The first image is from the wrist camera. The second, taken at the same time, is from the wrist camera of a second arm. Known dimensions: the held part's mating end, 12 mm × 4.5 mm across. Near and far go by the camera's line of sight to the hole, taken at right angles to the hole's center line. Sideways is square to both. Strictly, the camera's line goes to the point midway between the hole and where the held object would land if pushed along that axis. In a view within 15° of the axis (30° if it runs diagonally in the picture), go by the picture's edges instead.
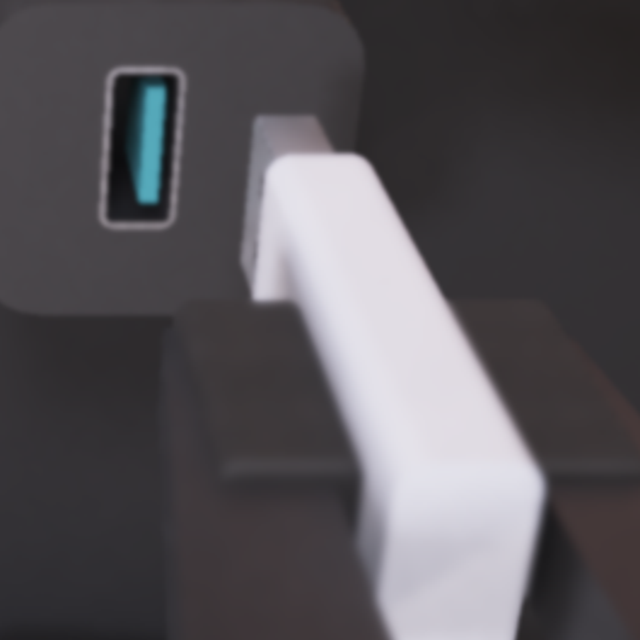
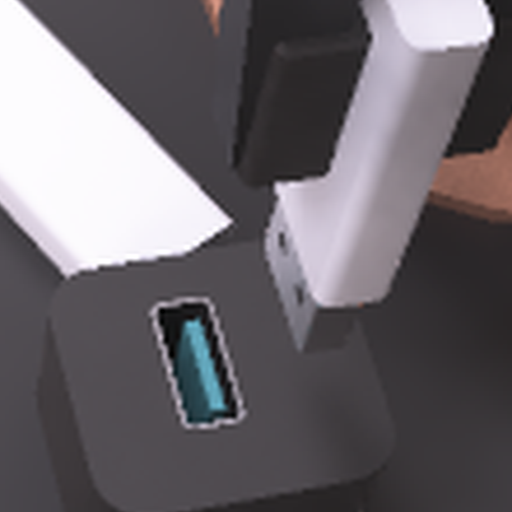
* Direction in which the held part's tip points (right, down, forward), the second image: [-0.01, 0.42, 0.91]
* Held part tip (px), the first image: (277, 190)
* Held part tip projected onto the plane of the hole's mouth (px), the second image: (287, 341)
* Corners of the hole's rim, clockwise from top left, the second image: (153, 308), (206, 299), (242, 417), (187, 427)
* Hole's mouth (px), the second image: (197, 362)
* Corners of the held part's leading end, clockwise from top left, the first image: (254, 114), (316, 114), (300, 263), (240, 263)
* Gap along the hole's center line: 9 mm
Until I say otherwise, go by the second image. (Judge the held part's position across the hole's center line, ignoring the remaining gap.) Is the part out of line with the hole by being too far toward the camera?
No
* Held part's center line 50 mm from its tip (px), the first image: (447, 591)
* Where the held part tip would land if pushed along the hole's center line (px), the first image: (258, 143)
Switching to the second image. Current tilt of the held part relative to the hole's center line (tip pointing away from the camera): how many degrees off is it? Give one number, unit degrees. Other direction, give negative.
0
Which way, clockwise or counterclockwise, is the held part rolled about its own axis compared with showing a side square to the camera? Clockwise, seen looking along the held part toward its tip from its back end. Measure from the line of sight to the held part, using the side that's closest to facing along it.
Counterclockwise
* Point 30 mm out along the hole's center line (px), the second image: (245, 194)
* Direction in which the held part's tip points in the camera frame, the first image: [0.00, -0.48, 0.88]
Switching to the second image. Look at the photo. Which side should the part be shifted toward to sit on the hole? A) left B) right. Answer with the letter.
A
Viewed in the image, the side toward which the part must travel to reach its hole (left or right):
Left
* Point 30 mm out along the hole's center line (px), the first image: (191, 329)
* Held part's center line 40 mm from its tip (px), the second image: (391, 41)
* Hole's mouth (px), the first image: (141, 149)
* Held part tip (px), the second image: (303, 295)
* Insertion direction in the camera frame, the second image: [-0.01, 0.42, 0.91]
